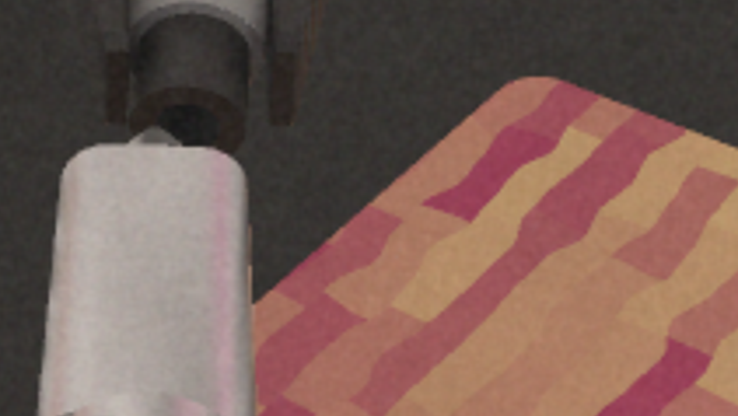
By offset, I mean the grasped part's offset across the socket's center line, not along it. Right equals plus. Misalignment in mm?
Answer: -3.0 mm

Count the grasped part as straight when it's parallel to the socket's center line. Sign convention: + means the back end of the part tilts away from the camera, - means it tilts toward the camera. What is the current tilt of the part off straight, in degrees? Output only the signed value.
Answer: -13

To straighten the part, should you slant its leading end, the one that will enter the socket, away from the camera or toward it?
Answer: toward

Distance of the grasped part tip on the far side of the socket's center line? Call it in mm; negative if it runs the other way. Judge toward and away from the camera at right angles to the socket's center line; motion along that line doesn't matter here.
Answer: -1.9

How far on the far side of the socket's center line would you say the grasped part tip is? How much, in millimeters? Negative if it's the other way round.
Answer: -1.9

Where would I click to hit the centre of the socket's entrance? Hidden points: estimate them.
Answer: [187, 127]

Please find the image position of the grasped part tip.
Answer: [155, 138]

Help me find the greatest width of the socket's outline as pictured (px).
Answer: 66 px

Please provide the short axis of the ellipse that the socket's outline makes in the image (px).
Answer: 45 px

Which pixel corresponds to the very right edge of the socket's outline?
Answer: [220, 130]

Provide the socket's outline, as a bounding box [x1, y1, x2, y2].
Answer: [154, 104, 220, 149]

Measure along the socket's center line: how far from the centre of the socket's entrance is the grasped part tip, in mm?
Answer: 3.7 mm

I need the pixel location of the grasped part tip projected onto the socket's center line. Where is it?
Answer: [184, 154]

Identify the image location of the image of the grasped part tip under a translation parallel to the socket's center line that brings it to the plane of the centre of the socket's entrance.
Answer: [158, 111]
